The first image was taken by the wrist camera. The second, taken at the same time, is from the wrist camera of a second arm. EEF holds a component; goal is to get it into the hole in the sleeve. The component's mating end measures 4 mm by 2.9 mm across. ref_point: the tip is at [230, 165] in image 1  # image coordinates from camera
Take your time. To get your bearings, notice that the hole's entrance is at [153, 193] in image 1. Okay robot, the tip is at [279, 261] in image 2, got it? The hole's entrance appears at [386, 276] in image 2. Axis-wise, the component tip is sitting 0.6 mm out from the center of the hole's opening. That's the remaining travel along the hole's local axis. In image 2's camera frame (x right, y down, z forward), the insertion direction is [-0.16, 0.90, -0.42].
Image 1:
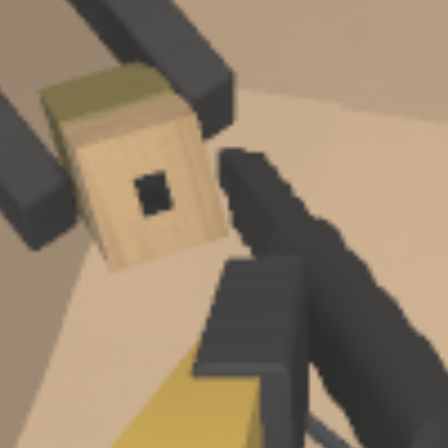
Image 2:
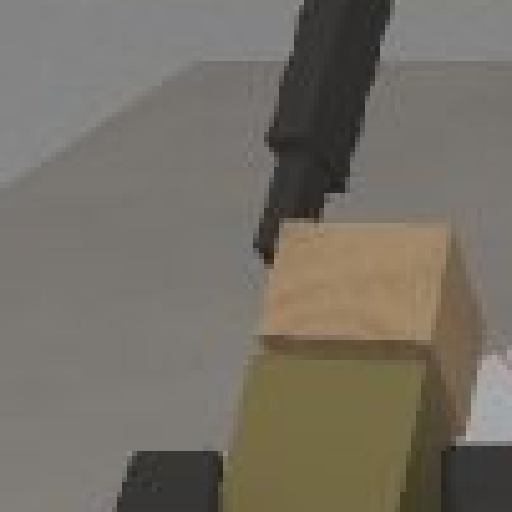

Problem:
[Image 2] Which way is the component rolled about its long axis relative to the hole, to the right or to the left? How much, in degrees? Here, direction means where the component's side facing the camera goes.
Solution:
Can't tell exactly from this view: somewhere between 33° left and 3° left. I'd look again from closer, or from another side.
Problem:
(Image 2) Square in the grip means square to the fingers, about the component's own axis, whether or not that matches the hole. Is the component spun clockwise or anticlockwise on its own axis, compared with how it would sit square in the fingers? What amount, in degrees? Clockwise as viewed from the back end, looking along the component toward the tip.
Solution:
Can't tell exactly from this view: probably between 23° clockwise and 7° anticlockwise. A closer look or another angle would help.
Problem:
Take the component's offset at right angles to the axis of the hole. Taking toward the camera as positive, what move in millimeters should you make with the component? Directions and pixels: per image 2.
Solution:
2.3 mm
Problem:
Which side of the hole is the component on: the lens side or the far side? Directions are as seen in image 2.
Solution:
the far side
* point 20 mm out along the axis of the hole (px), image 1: [191, 248]
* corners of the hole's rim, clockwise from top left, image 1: [132, 179], [163, 170], [174, 208], [143, 217]
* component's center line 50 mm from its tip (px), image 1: [341, 319]
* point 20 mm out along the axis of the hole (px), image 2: [428, 71]
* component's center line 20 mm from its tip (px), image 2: [334, 59]
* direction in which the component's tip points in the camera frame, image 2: [-0.19, 0.89, -0.41]
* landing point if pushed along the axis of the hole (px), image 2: [278, 267]
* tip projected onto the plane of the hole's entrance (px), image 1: [229, 164]
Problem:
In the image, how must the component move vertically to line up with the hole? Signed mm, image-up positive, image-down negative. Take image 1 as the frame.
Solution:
-2.5 mm
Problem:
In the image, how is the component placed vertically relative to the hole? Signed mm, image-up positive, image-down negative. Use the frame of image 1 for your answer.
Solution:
+2.5 mm
